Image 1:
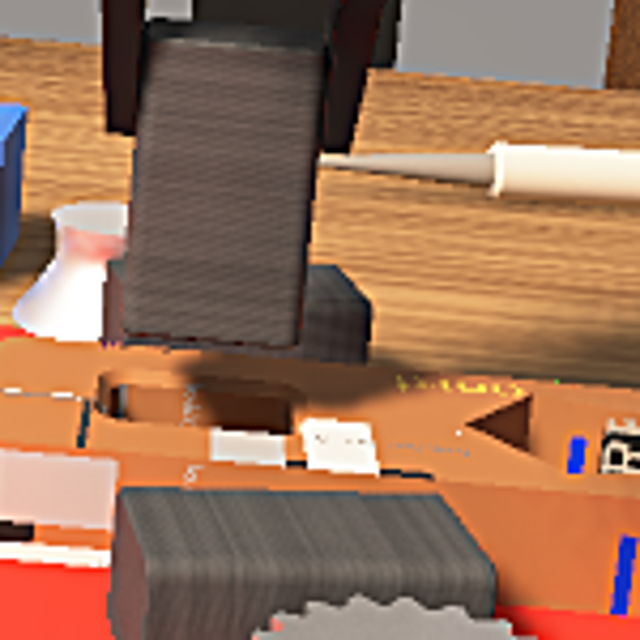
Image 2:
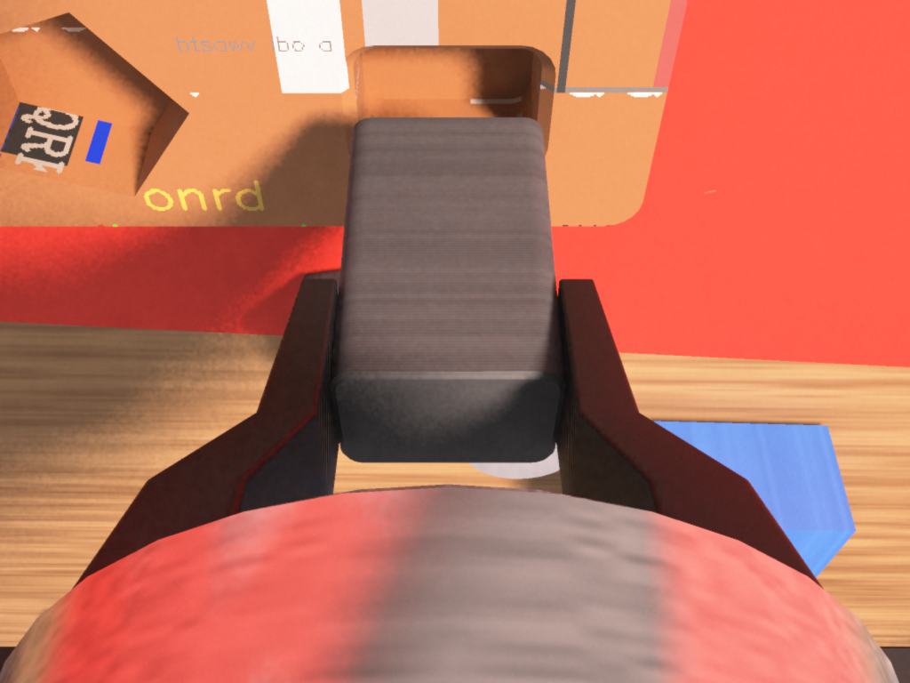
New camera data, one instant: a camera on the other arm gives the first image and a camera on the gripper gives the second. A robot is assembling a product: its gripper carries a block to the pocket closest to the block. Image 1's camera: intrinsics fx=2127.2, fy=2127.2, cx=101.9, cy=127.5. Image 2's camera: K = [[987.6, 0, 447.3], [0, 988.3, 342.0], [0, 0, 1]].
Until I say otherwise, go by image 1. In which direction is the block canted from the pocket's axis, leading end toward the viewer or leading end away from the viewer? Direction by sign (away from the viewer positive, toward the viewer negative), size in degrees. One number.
0
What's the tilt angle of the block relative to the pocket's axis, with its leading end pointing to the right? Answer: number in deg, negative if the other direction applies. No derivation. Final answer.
0
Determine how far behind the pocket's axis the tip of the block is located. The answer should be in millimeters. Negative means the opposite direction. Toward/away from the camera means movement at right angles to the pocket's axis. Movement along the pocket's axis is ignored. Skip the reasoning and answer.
-0.3
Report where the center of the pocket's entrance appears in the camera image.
(201, 400)
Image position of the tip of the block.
(209, 323)
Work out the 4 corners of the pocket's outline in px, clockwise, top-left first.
(112, 370), (292, 387), (297, 432), (106, 415)
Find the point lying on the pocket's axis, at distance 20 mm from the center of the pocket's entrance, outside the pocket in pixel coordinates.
(214, 267)
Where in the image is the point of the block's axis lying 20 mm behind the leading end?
(221, 188)
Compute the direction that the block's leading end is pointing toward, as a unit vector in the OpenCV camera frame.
[-0.08, 0.98, 0.21]
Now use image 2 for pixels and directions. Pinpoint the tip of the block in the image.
(447, 167)
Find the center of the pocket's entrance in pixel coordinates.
(447, 113)
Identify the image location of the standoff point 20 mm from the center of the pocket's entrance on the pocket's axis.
(447, 211)
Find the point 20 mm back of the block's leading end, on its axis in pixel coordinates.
(447, 275)
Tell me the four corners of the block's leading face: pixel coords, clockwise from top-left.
(355, 118), (539, 117), (530, 211), (364, 211)
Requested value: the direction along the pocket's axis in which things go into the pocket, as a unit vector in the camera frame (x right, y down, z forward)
[0.00, -0.80, 0.60]
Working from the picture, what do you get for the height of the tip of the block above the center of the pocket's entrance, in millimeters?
11.7
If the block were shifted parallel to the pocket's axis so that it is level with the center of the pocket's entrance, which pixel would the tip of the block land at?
(447, 111)
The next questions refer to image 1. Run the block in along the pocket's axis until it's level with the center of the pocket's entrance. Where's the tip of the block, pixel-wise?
(202, 401)
